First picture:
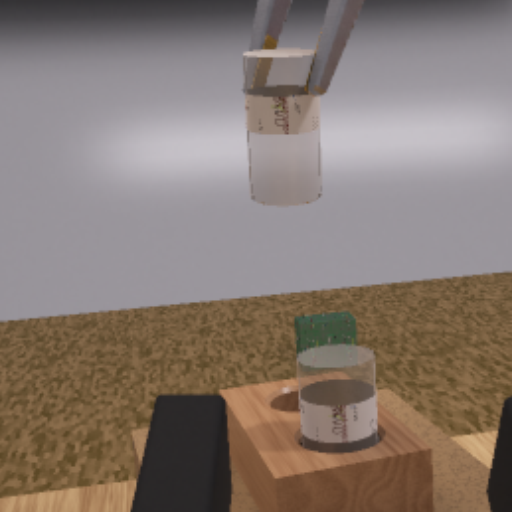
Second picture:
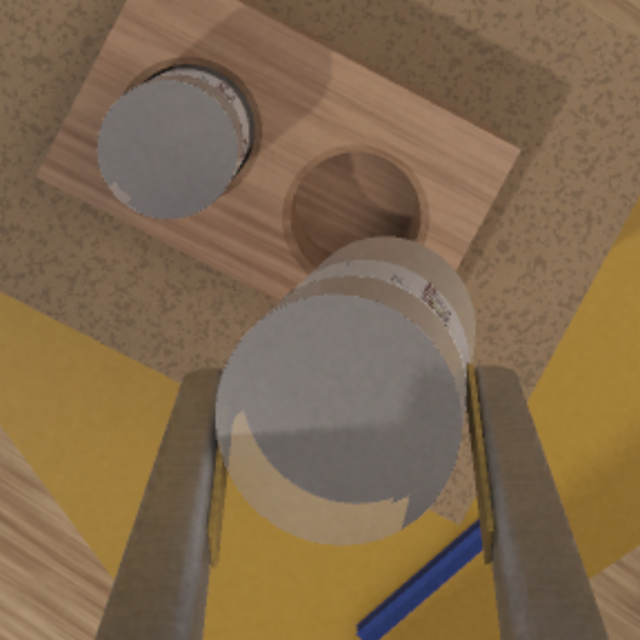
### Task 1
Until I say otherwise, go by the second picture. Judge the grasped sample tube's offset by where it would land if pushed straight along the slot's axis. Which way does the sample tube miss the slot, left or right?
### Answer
right
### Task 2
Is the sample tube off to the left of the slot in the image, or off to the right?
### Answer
It's off to the right.
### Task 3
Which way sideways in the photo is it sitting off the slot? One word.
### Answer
right
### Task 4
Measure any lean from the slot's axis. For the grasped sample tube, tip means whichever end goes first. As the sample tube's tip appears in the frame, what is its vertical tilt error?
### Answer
Tip tilted down
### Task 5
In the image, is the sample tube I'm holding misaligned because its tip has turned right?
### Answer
Yes
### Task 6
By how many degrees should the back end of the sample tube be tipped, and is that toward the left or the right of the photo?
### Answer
8°, toward the right.
